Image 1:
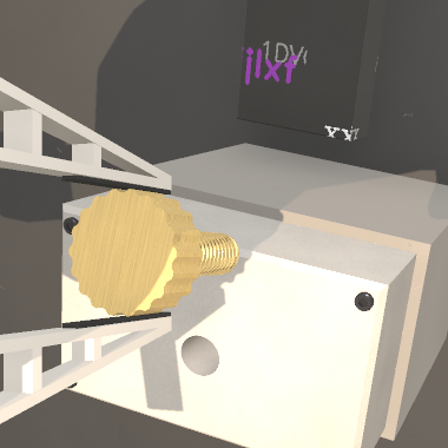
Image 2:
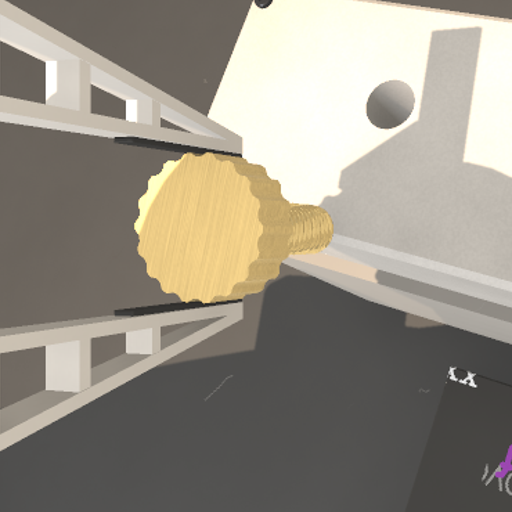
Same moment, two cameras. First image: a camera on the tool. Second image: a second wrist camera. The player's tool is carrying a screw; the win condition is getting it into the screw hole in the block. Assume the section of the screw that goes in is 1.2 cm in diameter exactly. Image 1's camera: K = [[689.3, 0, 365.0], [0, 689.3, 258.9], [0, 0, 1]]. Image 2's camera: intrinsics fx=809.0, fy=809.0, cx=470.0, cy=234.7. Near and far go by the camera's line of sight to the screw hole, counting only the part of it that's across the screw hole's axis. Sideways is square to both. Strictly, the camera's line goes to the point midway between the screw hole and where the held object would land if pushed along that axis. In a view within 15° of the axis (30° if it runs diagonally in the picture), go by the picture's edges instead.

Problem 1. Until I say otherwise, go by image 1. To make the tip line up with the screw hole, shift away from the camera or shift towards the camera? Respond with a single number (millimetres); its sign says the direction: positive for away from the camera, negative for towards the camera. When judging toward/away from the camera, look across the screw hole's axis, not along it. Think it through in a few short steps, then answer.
Image 1: tip at (221, 253), screw hole at (200, 355)
Image 2: tip at (312, 229), screw hole at (390, 104)
Let g be the gap along the axis, d the offset away from image 1's camera, and s the offset downward in image 1
s ≈ -21.7 mm
In image 1 it looks -21.8 mm out along the axis: 0.62 g + 0.78 d + 0.06 s = -21.8
In image 2 it looks -34.4 mm across the axis (right is positive): 0.96 d + 0.29 s = -34.4
Solving: g = 3.8 mm, d = -29.3 mm
Final answer: 29.3
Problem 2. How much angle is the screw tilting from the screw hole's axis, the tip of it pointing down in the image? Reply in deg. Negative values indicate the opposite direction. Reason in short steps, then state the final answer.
Tip at (221, 253)
30 mm back along its center line: (158, 253)
If it were straight, that would be at (161, 285)
The difference has a component of 28.9 px up in the image
At about 4.14 px/mm, that's 28.9 / 4.14 = 7.0 mm
Its rear end leans asin(7.0 / 30) = 13° that way, so its tip points down in the image
Final answer: 13
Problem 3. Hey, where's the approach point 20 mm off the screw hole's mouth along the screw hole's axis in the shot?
(163, 383)
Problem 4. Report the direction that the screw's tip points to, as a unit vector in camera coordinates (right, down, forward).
[0.32, 0.00, 0.95]
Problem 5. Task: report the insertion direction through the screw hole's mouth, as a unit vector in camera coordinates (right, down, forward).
[0.29, -0.26, 0.92]
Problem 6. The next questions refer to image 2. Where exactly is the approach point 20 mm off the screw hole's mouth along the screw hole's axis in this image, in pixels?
(354, 68)
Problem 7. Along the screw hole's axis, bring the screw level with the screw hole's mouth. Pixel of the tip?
(320, 233)
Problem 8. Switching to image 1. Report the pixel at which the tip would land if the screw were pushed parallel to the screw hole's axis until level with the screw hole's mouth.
(228, 250)
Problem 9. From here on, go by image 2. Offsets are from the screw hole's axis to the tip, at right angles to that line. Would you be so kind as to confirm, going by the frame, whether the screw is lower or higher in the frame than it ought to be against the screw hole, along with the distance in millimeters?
Lower, 35.9 mm
